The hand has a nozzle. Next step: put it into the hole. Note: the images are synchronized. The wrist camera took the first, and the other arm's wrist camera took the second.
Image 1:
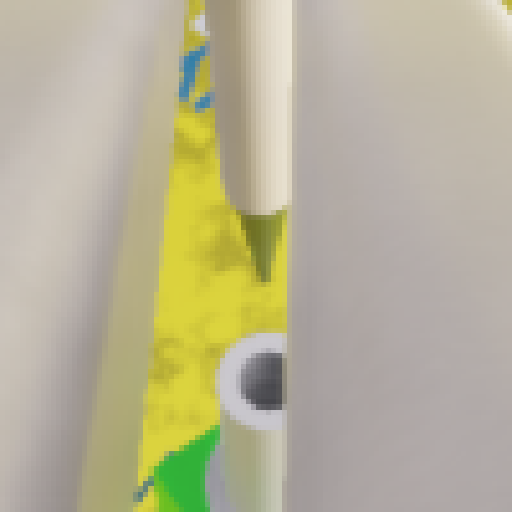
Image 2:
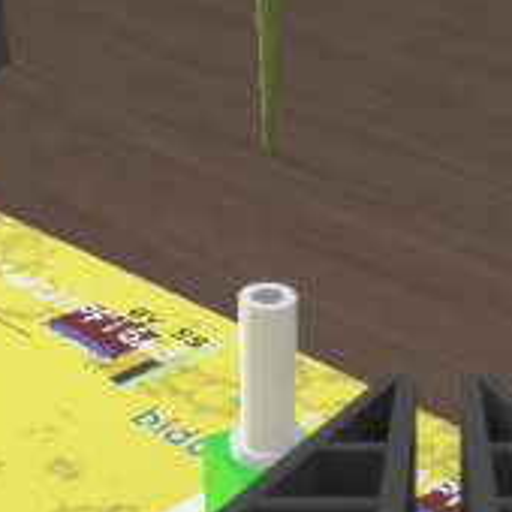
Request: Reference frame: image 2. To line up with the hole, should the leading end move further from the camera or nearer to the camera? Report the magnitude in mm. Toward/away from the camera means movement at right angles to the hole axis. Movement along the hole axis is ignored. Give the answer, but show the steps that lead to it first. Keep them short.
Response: Image 2: leading end at (268, 158), hole at (268, 296)
Image 1: leading end at (265, 277), hole at (268, 381)
Let g be the gap along the axis, d the offset away from image 2's camera, and s the offset to the right in image 2
s ≈ 0.0 mm
In image 2 it looks 22.3 mm out along the axis: 0.89 g + 0.45 d = 22.3
In image 1 it looks 8.9 mm out along the axis: 0.35 g - 0.93 d - 0.12 s = 8.9
Solving: g = 25.1 mm, d = -0.1 mm
Answer: further, 0.1 mm
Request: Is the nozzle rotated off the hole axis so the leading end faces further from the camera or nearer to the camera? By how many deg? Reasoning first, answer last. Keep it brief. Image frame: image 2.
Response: If it were straight, the nozzle would be seen about 69° from end-on
It's seen about 76° from end-on
Its rear end leans 76 - 69 = 7° further from the camera, so its leading end points nearer to the camera
Answer: nearer, 7°
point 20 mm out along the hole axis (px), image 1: (266, 300)
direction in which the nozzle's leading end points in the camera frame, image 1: [0.00, 0.40, 0.92]
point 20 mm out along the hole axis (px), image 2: (267, 186)
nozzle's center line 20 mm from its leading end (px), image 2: (271, 30)
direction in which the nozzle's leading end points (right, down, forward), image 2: [-0.07, 0.89, 0.45]
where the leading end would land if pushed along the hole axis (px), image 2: (268, 296)
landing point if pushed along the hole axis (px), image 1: (267, 380)
